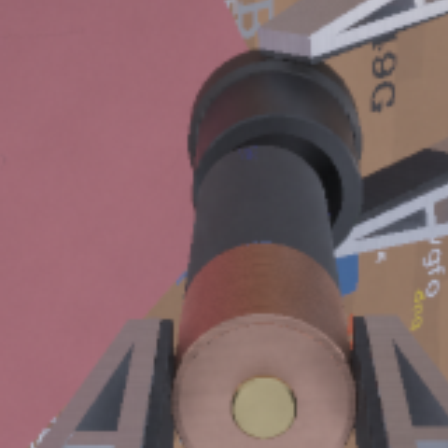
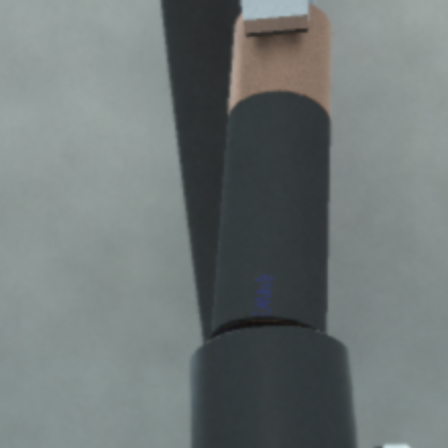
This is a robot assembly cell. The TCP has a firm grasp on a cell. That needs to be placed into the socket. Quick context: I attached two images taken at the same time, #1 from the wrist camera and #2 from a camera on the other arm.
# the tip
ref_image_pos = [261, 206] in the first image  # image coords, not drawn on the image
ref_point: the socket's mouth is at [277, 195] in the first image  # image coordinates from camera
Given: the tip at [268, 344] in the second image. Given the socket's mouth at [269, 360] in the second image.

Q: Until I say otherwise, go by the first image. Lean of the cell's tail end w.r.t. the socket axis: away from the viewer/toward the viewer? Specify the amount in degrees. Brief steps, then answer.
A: If it were straight, the cell would be seen about 22° from end-on
It's seen about 17° from end-on
Its tail end leans 22 - 17 = 5° toward the viewer, so its tip points away from the viewer
Answer: Toward, 5 degrees
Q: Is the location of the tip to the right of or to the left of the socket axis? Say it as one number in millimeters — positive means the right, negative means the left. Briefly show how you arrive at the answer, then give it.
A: Tip at [261, 206], socket at [277, 195]
Gap along the axis ≈ 3.9 mm
Pushed straight in, it lands at [261, 196]
Its miss has a component of 16.3 px to the left
Scale that way ≈ 6.95 px/mm
Offset = 16.3 / 6.95 = 2.3 mm
Answer: -2.3
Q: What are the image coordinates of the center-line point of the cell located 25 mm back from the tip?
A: [262, 265]
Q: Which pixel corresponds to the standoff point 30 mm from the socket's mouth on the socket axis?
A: [281, 285]
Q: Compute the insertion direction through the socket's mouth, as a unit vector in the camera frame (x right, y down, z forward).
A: [0.02, -0.32, 0.95]
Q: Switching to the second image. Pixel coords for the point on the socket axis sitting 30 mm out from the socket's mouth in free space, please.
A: [260, 198]
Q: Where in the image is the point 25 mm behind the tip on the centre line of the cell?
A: [274, 210]
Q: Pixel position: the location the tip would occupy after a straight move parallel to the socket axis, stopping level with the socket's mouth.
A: [269, 367]
